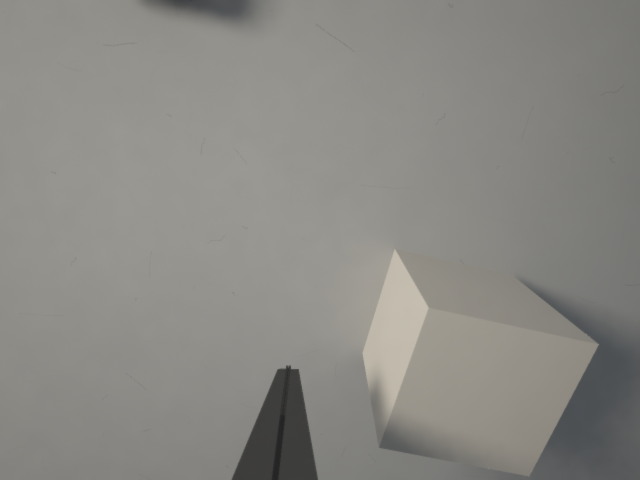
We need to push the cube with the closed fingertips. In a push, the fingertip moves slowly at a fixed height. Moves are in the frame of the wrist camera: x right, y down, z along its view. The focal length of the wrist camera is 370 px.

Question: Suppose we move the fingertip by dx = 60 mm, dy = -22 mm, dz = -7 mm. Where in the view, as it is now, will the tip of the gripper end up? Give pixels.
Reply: (479, 321)

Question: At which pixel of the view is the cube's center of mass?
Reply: (454, 349)

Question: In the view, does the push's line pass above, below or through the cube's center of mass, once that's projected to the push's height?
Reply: Above it

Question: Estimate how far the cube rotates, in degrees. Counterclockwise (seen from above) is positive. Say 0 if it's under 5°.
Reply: -32

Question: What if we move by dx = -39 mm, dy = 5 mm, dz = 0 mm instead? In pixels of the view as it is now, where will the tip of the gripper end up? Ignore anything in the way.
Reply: (172, 397)
